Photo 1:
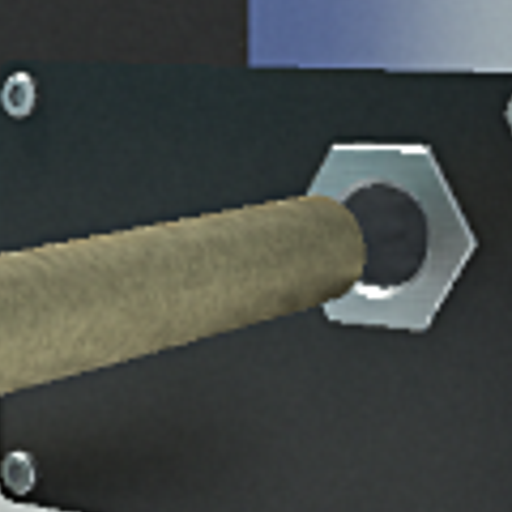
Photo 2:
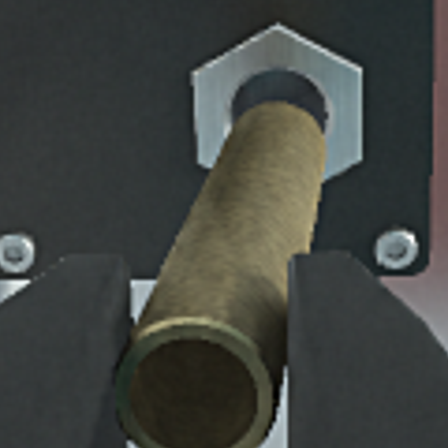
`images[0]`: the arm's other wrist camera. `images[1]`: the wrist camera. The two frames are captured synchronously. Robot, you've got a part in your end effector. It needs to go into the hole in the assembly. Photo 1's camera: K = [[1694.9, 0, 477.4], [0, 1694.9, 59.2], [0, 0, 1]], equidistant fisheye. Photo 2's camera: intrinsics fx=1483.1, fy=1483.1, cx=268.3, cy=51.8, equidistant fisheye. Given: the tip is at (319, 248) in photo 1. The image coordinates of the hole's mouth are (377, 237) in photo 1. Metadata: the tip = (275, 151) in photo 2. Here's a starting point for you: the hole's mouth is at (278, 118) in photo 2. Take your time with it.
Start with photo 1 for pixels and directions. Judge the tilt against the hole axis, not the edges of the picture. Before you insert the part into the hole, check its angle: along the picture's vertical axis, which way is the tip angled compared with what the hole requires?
Up
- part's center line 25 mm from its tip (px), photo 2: (260, 199)
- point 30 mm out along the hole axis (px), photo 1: (274, 256)
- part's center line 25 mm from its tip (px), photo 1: (197, 277)
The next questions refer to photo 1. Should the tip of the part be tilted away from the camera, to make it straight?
Yes
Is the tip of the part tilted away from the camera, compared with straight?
No
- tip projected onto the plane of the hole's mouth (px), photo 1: (370, 238)
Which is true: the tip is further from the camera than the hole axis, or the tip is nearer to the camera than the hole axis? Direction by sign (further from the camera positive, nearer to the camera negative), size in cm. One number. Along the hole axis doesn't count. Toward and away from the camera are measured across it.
0.11
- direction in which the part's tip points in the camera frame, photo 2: [0.08, -0.17, 0.98]
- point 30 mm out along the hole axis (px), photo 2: (277, 201)
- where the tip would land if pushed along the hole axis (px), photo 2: (276, 111)
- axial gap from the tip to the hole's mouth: 1.56 cm
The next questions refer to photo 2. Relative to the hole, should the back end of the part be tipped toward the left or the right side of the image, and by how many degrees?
Toward the right side, 4 degrees
